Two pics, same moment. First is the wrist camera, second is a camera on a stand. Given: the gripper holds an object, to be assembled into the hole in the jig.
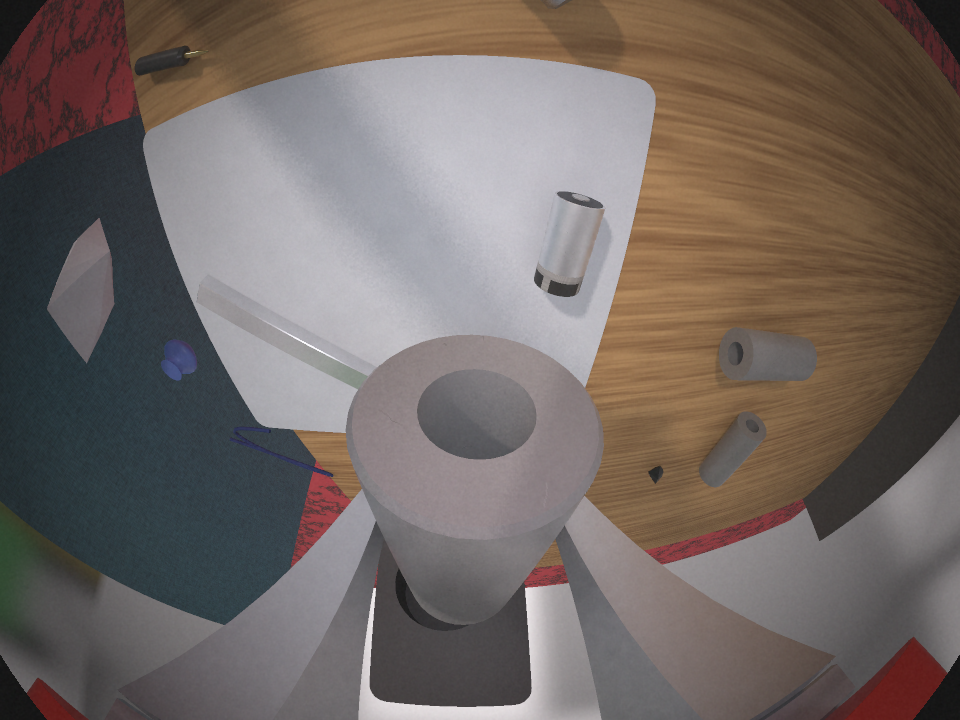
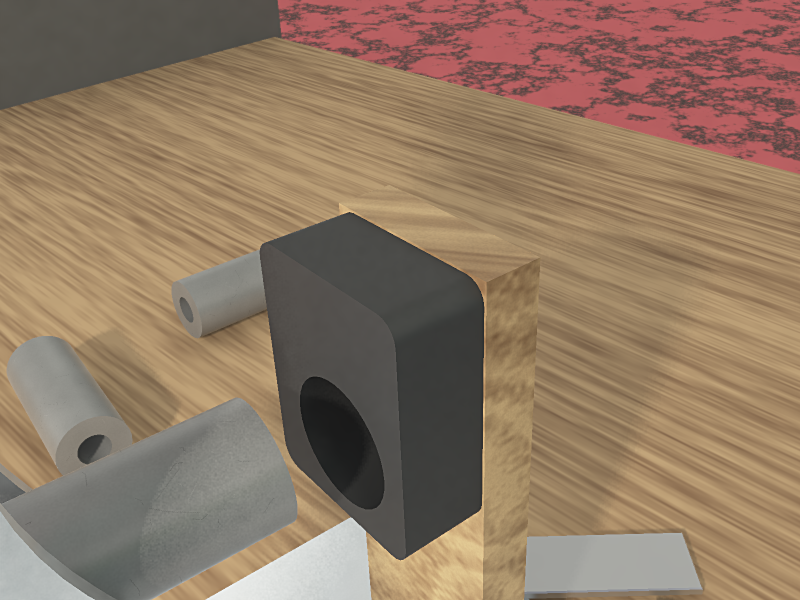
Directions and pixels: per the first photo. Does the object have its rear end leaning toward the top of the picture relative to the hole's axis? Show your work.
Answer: Leading end at (462, 575)
50 mm back along its center line: (466, 528)
If it were straight, that would be at (455, 534)
The difference has a component of 6.6 px toward the top of the picture
At about 3.56 px/mm, that's 6.6 / 3.56 = 1.9 mm
Its rear end leans asin(1.9 / 50) = 2° that way, so its leading end points toward the bottom of the picture
=> Yes
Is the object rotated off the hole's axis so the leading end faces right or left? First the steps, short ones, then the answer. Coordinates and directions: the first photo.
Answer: Leading end at (462, 575)
50 mm back along its center line: (466, 528)
If it were straight, that would be at (455, 534)
The difference has a component of 10.3 px right
At about 3.93 px/mm, that's 10.3 / 3.93 = 2.6 mm
Its rear end leans asin(2.6 / 50) = 3° that way, so its leading end points left
=> Left
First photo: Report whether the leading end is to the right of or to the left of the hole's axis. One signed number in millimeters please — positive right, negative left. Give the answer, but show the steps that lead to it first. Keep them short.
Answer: Leading end at (462, 575), hole at (444, 584)
Gap along the axis ≈ 21.7 mm
Pushed straight in, it lands at (463, 585)
Its miss has a component of 19.4 px right
Scale that way ≈ 2.31 px/mm
Offset = 19.4 / 2.31 = 8.4 mm
=> 8.4
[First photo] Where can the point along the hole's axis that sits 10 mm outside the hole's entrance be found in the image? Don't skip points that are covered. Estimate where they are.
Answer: (442, 579)
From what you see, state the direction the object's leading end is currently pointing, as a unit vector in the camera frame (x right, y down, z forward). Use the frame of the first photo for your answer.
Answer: [-0.07, 0.76, 0.65]
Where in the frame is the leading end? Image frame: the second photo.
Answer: (262, 460)
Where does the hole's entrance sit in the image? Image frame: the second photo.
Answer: (340, 443)
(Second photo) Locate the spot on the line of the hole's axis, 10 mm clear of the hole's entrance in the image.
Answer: (312, 458)
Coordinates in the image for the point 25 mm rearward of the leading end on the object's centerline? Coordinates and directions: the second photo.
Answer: (183, 499)
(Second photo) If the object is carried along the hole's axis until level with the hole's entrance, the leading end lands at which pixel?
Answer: (324, 428)
